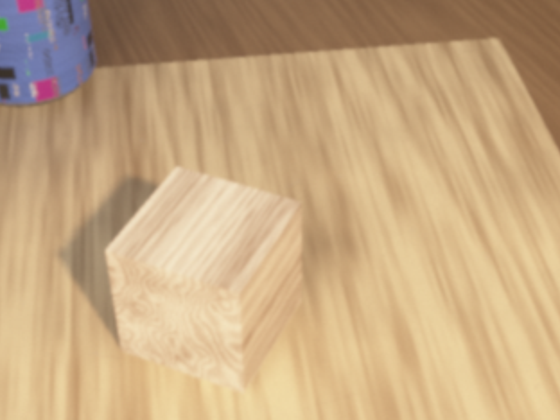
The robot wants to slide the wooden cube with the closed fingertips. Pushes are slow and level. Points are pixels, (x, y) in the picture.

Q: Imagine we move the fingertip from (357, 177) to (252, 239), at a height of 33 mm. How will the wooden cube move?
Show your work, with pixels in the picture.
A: In the picture, it goes mostly left.
The center of mass is at (210, 277). Projected to the push's height, it's at (208, 263).
The push's line passes through the center of mass.
Pushing left, through the center of mass, slides it with almost no turn.
Answer: It slides along with almost no turn.
